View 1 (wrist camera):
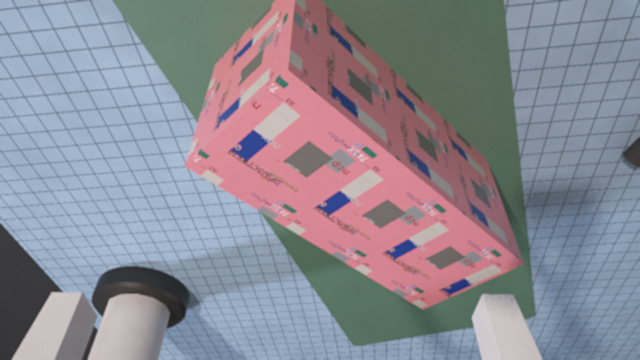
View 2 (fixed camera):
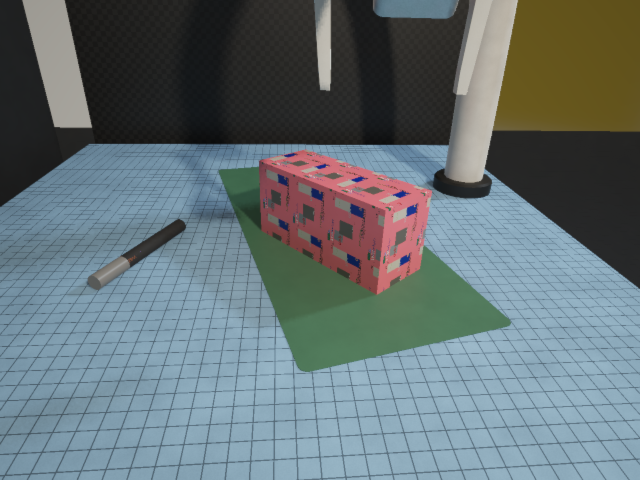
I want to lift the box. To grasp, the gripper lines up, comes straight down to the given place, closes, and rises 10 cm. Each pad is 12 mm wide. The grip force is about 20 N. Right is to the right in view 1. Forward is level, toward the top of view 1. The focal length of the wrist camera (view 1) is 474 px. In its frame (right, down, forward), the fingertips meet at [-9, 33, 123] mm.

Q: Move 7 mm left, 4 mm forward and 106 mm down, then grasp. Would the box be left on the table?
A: Yes

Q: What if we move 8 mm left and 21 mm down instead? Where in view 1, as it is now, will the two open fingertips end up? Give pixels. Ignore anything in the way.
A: [88, 240] and [433, 242]
